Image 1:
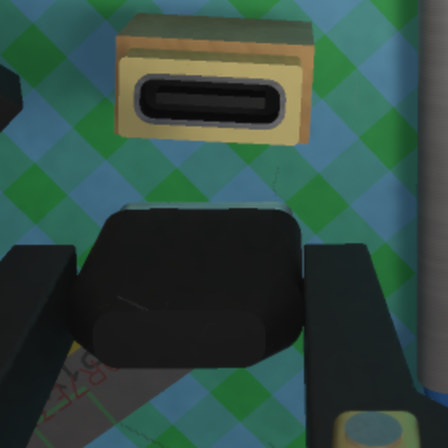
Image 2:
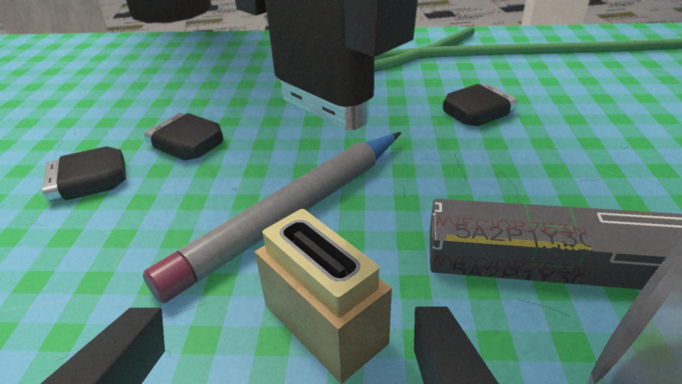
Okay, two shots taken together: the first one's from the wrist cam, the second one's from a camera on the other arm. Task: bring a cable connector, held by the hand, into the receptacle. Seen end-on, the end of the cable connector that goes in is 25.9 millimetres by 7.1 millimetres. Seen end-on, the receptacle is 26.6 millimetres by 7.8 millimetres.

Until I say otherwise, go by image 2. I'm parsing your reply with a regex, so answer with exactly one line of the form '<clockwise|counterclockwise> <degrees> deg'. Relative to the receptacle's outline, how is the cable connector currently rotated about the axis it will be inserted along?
counterclockwise 3 deg
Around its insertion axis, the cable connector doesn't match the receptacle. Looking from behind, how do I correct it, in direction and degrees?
Clockwise by 3°
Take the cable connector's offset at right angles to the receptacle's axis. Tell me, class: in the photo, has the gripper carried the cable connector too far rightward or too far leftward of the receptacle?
It has carried it too far rightward.
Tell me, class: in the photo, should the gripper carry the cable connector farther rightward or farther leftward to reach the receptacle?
It should carry it farther leftward.
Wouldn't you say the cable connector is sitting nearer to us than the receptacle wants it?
No
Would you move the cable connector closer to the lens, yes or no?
Yes
